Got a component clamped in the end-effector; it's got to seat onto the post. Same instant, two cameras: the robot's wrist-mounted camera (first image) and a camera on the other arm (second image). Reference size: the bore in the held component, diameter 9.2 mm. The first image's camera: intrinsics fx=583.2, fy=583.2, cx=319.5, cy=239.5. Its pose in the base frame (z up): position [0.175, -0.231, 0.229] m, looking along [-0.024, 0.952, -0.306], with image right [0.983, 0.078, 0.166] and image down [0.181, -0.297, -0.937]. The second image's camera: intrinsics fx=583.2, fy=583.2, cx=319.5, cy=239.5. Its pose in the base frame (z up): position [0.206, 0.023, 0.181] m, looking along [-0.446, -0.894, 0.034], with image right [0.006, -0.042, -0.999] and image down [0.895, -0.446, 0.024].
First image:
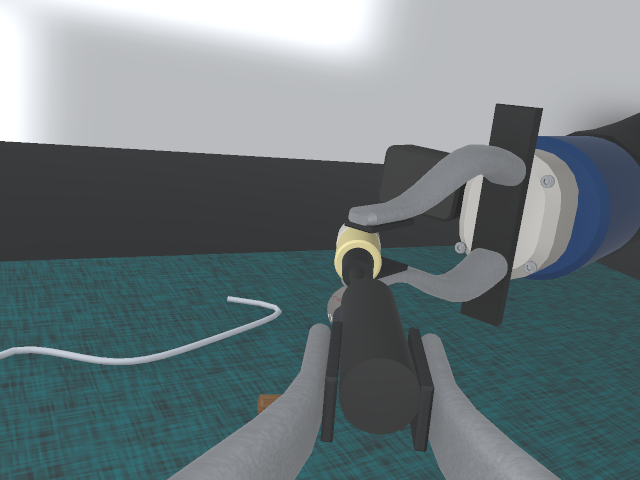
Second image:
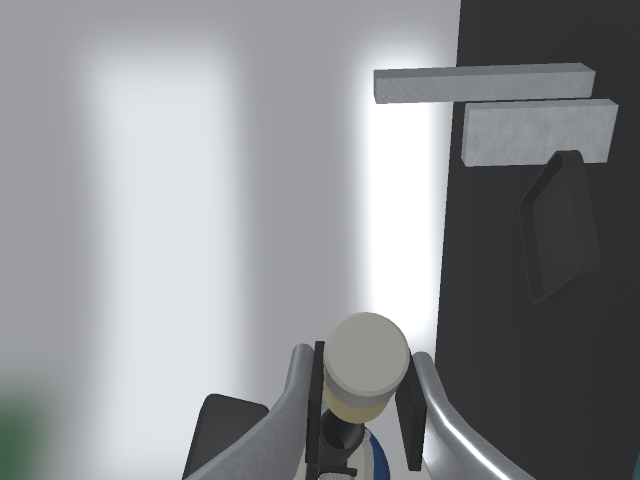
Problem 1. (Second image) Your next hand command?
Tilt the component's back end 4 deg right, pivoting on its leading end. Shift the component 1.5 mm right and 2.1 mm up in the image. Then guide it straight on.
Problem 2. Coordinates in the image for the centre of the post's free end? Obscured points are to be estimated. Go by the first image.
(357, 284)
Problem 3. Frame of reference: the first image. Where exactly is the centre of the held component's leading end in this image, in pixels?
(367, 303)
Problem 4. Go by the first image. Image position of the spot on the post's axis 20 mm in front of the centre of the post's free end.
(356, 316)
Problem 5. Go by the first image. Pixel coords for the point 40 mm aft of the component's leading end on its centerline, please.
(379, 389)
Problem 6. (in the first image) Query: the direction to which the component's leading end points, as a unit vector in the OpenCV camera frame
[0.04, -0.19, 0.98]
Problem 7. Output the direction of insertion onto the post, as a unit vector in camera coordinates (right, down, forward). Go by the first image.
[0.07, -0.25, 0.96]
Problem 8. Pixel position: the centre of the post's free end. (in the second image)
(351, 407)
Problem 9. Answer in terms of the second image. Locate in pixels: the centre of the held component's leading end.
(341, 428)
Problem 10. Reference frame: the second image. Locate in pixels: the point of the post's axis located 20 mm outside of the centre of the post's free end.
(347, 422)
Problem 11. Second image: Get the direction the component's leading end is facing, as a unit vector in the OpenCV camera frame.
[0.07, -0.46, -0.88]
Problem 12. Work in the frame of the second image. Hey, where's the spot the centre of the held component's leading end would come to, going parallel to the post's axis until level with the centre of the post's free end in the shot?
(344, 417)
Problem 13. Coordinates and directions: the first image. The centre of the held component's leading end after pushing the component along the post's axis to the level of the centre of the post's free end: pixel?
(367, 279)
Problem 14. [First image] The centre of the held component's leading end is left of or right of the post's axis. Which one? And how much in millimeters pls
Right, 2.3 mm
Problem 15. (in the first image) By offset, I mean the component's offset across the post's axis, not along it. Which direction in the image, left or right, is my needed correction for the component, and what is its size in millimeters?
Left, 2.3 mm
